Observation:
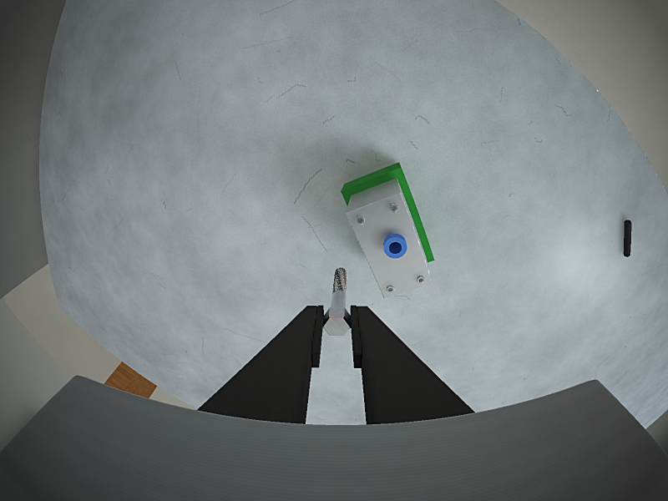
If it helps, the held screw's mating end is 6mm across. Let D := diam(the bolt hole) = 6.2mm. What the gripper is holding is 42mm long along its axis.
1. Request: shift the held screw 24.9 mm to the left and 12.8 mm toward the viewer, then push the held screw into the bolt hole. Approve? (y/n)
No. That move goes the wrong way. Swing the held screw's back end 5° to the left and 4° away from the viewer, pivoting on its tip. Shift the held screw 24.9 mm to the right and 12.8 mm toward the viewer. Then slide it straight in.

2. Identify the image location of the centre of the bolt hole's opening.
[395, 248]

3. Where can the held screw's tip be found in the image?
[340, 272]

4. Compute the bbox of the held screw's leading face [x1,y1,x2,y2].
[335, 267, 346, 277]

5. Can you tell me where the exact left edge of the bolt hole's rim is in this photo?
[388, 247]

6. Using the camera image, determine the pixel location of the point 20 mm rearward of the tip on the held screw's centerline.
[339, 294]

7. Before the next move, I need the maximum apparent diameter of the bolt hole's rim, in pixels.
13

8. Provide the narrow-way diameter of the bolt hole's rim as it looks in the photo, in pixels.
12

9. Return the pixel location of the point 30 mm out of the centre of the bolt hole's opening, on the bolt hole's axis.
[398, 283]

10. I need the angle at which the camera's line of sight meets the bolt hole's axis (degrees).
27

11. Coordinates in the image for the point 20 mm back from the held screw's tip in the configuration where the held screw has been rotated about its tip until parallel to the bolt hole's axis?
[334, 297]
